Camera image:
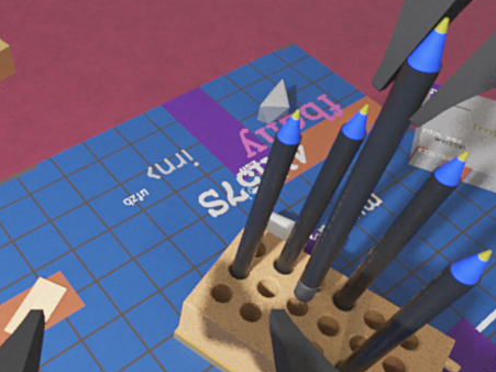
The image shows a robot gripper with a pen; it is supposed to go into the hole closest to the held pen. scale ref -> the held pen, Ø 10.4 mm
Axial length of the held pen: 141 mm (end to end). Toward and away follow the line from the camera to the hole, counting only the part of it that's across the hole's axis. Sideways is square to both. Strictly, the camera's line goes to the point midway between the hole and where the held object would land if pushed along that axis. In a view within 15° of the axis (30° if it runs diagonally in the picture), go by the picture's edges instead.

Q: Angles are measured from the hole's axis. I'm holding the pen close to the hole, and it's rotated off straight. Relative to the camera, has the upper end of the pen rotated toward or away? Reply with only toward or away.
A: away

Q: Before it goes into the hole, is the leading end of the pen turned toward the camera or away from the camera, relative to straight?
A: toward

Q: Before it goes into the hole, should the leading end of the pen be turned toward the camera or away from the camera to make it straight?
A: away

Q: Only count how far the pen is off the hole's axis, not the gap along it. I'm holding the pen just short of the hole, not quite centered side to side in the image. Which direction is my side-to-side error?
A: Leftward.

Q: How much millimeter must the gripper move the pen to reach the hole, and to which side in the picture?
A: 1.0 mm to the right

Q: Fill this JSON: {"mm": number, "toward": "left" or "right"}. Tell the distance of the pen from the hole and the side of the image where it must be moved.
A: {"mm": 1.0, "toward": "right"}

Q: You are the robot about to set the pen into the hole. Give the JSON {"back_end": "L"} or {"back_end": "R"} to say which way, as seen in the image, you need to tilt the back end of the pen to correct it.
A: {"back_end": "R"}

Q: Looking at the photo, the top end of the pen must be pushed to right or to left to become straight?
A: right

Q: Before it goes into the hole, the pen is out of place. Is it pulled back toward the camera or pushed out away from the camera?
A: Pulled back

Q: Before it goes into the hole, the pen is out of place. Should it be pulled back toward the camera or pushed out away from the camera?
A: Pushed out
